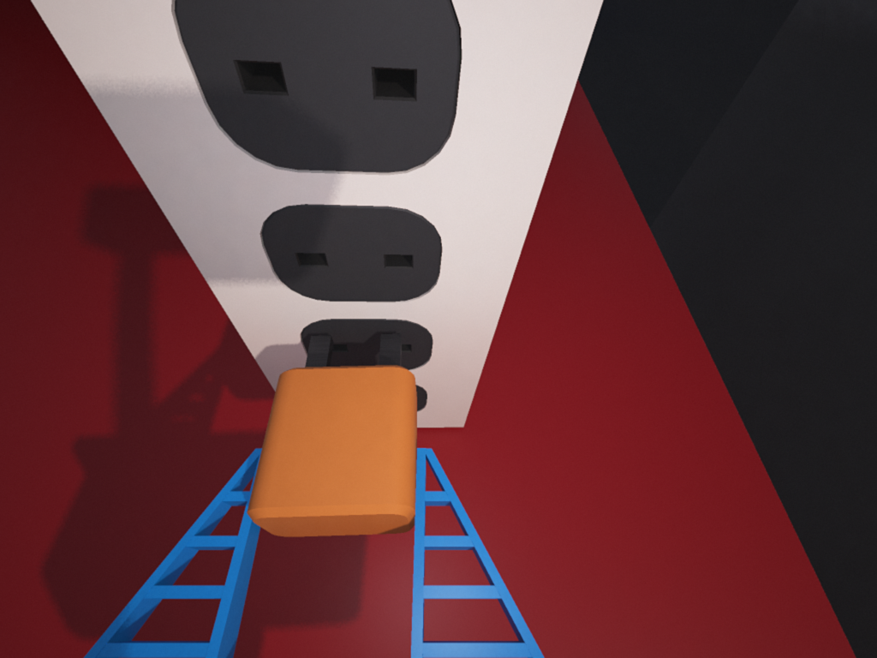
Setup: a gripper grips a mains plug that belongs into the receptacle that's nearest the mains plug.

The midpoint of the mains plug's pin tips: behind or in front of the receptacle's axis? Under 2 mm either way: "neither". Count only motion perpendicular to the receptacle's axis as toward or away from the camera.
In front
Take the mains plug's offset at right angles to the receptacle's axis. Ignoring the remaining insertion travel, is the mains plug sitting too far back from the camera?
No.
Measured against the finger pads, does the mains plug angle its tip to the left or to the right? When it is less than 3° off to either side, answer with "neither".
neither
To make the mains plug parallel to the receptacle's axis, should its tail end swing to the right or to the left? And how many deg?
Right, 1.1°
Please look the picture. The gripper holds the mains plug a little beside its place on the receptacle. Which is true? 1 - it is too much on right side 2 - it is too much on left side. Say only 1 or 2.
2
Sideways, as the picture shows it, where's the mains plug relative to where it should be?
Too far left
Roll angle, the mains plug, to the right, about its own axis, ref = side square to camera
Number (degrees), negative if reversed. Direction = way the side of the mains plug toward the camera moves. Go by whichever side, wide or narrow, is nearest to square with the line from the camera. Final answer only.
-12.6
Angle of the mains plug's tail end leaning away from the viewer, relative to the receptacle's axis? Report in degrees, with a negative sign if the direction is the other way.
-3.4
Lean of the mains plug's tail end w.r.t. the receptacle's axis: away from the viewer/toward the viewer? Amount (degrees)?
Toward, 3.4°
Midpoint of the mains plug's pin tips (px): [357, 337]
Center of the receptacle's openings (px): [368, 348]
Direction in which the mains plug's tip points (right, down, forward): [-0.03, -0.80, 0.60]
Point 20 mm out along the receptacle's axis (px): [365, 402]
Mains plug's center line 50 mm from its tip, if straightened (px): [343, 503]
